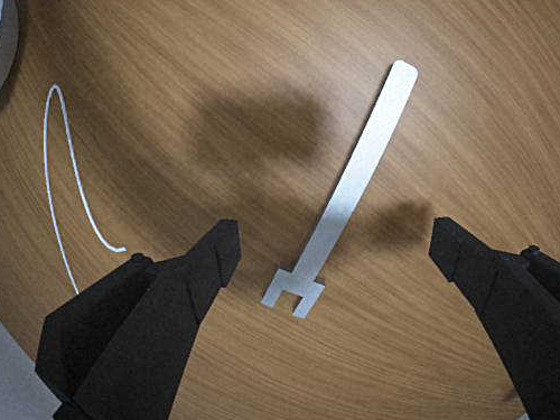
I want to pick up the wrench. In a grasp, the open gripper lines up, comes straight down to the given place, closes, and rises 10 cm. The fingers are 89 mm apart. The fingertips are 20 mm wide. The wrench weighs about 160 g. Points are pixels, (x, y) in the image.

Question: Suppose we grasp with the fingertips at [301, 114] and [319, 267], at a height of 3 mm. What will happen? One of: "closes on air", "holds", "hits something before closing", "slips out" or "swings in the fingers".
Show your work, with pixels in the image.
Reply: Way in: a finger hits the wrench at [317, 274].
Answer: hits something before closing
